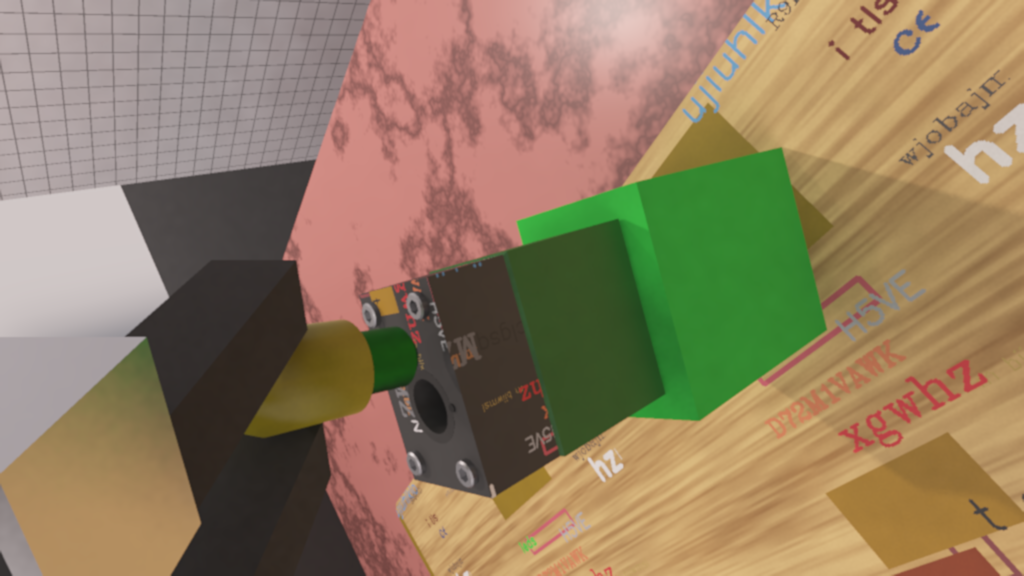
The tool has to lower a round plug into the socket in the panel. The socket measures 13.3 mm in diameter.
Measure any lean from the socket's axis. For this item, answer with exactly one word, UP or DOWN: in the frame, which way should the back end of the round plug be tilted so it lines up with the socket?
DOWN
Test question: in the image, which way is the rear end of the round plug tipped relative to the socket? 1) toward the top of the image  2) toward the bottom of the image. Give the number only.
1
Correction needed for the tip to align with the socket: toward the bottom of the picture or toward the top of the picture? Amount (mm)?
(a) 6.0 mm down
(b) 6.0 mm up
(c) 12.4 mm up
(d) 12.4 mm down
d
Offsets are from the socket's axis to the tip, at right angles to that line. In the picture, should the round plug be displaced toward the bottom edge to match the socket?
Yes
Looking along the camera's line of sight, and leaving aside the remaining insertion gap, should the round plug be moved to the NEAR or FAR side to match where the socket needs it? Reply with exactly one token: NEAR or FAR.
FAR
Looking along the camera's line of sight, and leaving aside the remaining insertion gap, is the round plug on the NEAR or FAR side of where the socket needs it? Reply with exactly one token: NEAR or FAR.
NEAR
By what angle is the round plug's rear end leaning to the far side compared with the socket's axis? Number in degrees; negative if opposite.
-9
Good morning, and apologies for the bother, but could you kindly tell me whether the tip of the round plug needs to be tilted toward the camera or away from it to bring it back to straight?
Toward
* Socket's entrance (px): (430, 406)
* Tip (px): (405, 355)
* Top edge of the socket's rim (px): (419, 379)
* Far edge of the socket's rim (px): (417, 410)
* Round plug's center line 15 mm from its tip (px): (342, 367)
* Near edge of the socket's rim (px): (443, 401)
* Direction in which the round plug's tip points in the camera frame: [0.68, -0.08, 0.72]
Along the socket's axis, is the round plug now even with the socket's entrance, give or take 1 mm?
No
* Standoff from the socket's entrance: 6.8 mm
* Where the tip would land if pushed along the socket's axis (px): (431, 345)
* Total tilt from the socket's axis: 12°
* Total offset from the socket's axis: 16.6 mm
